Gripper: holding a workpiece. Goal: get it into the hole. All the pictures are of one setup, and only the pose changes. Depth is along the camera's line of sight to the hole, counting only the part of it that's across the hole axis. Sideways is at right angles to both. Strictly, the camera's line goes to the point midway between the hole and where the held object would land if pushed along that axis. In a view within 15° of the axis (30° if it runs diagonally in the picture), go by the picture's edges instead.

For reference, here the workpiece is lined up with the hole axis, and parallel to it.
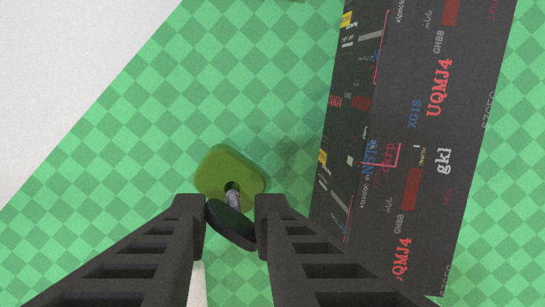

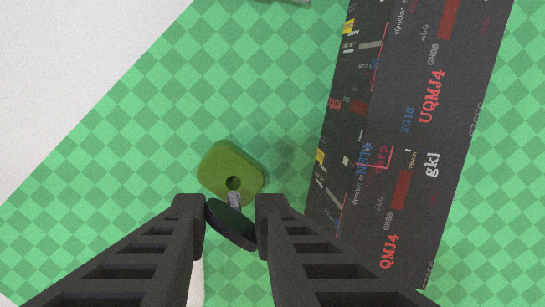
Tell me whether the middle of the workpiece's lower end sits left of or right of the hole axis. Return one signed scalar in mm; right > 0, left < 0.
+0.1
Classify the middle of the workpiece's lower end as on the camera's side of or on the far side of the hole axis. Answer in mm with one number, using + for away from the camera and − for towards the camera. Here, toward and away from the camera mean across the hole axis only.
+0.1
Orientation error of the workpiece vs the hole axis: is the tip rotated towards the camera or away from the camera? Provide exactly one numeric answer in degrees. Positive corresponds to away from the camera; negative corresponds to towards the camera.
+3
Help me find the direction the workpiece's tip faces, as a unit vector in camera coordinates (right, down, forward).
[0.03, -0.13, 0.99]

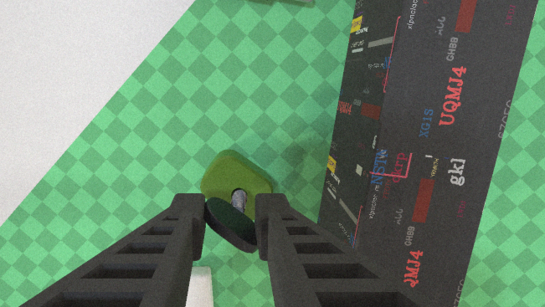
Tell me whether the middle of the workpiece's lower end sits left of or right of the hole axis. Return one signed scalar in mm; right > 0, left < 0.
+0.4
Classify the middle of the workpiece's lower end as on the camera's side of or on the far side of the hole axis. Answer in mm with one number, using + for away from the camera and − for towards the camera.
-2.3
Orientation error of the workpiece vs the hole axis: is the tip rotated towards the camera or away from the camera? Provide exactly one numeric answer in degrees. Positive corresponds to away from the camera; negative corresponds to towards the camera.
0
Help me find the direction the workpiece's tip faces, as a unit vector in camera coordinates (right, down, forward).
[0.14, -0.15, 0.98]

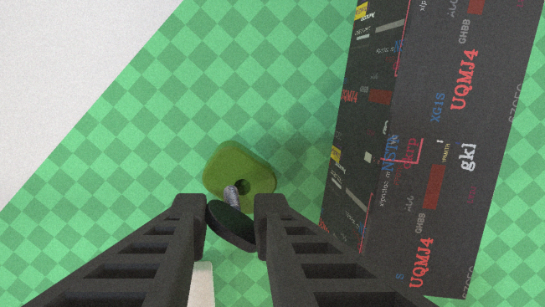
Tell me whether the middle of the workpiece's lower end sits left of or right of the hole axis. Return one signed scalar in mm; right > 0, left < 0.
-4.8
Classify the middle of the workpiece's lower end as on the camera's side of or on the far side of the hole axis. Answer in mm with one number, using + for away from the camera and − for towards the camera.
+0.2
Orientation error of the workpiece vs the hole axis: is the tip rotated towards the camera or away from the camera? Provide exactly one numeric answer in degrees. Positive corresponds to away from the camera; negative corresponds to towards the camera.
-6
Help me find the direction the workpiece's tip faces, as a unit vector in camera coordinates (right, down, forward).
[-0.04, -0.26, 0.96]

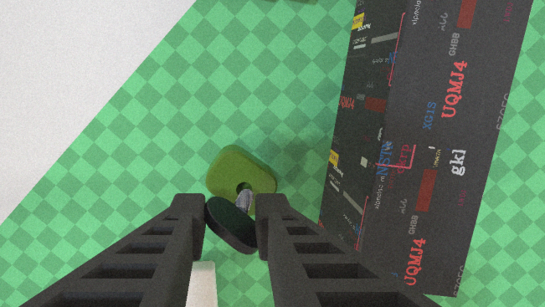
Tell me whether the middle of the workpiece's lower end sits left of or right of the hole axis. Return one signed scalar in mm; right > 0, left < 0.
+0.9
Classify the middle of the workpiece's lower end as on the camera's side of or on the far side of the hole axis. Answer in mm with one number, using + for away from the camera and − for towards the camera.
-1.0
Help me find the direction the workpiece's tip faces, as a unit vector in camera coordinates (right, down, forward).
[0.25, -0.18, 0.95]

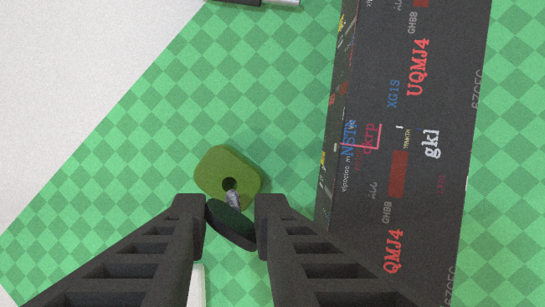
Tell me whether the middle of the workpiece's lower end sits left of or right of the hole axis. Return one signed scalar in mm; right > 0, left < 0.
+3.0
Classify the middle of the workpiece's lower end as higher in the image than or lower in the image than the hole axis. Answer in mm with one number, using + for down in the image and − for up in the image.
+2.6
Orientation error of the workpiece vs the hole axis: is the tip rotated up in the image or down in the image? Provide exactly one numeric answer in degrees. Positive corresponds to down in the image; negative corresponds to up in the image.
-10
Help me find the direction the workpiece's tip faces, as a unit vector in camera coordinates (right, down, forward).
[0.00, -0.15, 0.99]

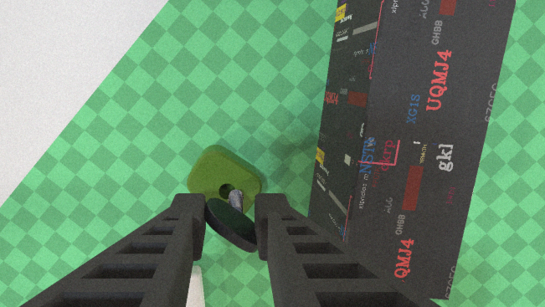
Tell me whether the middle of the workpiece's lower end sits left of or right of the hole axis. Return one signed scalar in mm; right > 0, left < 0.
+3.7
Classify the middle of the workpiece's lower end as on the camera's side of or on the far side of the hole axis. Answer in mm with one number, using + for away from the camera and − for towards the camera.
+0.6
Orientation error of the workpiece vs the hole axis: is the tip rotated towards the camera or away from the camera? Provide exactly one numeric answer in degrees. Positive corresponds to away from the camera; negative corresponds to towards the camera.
0
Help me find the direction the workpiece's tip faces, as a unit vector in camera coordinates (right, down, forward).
[0.07, -0.16, 0.99]

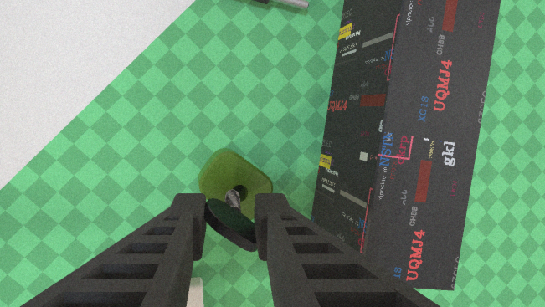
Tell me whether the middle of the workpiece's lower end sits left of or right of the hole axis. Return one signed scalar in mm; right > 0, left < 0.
-3.1
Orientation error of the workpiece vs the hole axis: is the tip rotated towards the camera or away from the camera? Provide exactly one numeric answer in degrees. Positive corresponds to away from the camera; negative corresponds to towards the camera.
-2
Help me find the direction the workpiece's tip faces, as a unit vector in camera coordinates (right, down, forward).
[0.00, -0.15, 0.99]
